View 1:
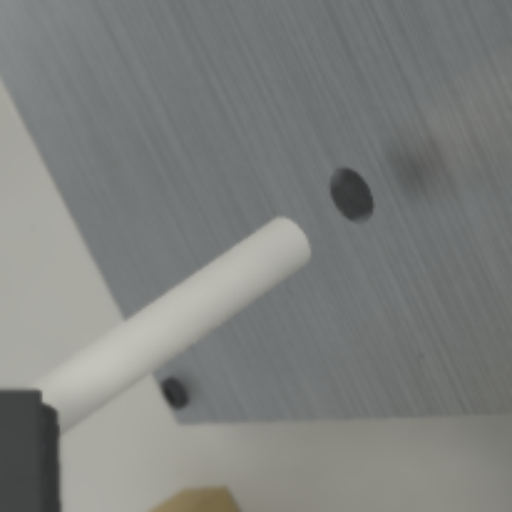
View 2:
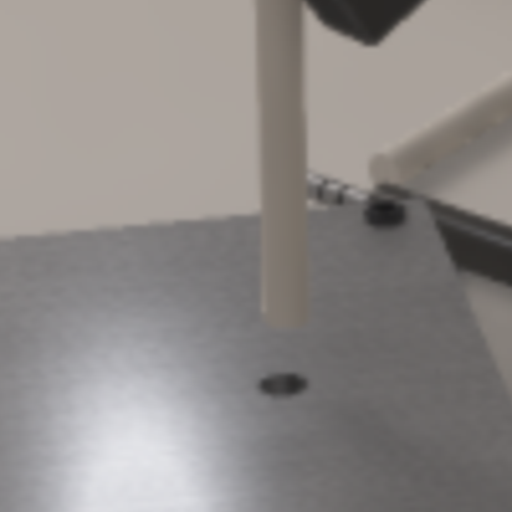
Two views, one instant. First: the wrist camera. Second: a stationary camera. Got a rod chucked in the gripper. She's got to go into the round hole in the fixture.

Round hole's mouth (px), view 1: [351, 195]
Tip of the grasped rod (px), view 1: [289, 241]
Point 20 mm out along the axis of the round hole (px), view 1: [180, 296]
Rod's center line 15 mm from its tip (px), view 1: [167, 326]
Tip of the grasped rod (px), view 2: [286, 320]
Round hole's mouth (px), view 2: [283, 385]
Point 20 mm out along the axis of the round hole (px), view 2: [269, 211]
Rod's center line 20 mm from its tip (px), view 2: [282, 138]
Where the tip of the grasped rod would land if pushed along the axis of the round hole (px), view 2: [291, 385]
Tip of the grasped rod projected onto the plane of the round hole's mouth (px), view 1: [353, 204]
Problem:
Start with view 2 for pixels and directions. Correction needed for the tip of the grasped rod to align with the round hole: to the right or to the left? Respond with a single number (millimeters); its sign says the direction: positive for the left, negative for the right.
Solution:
+1
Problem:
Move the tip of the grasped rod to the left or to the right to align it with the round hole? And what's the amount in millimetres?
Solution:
Left, 1 mm
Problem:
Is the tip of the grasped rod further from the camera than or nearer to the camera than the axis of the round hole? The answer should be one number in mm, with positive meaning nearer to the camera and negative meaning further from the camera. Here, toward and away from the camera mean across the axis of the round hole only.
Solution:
0
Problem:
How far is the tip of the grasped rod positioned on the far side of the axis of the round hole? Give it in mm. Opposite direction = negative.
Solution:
0
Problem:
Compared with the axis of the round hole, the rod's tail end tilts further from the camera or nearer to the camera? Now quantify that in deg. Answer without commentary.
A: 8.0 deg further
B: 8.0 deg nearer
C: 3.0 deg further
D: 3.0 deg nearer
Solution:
C
